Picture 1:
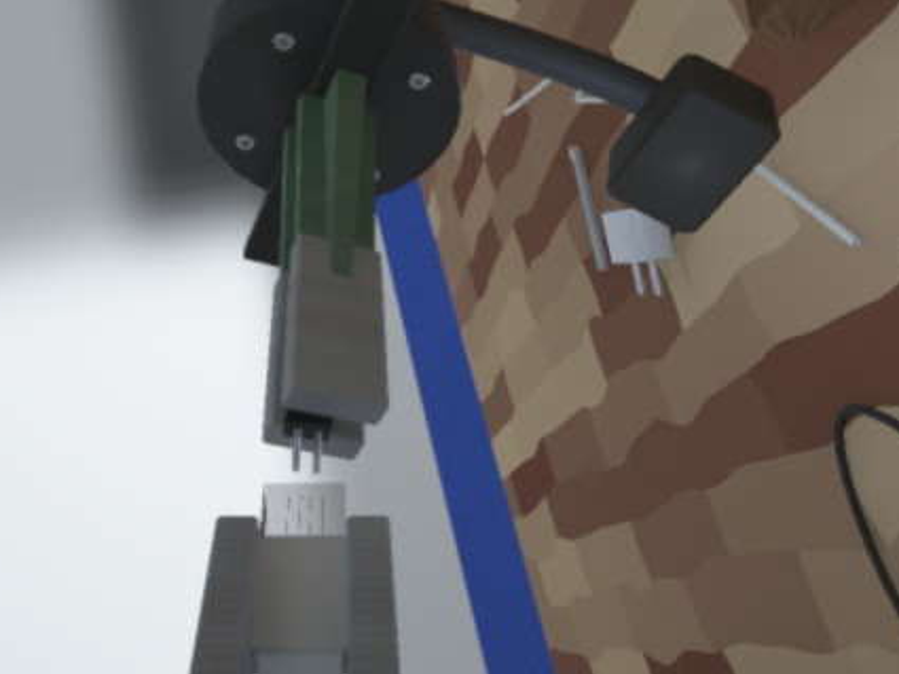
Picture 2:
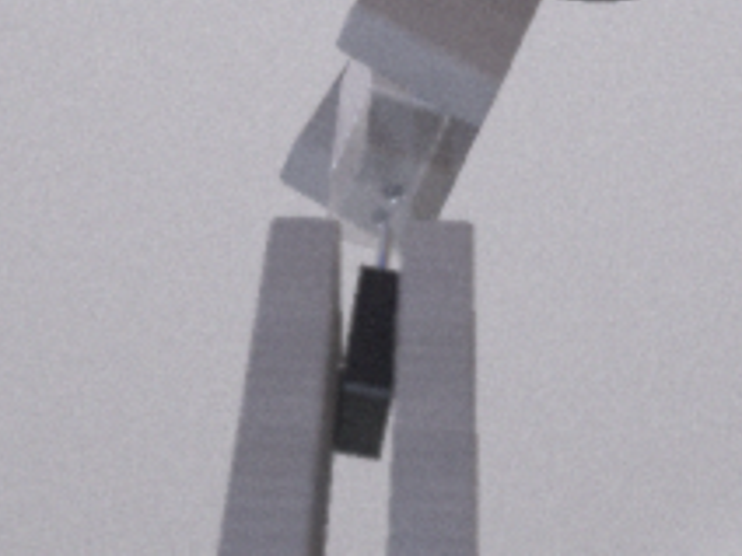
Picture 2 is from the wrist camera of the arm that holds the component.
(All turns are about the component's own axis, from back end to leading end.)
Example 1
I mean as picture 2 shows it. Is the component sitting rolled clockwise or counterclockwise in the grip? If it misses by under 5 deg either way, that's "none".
Clockwise
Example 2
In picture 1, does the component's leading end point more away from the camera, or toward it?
Toward
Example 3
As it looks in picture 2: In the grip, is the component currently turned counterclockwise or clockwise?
Clockwise
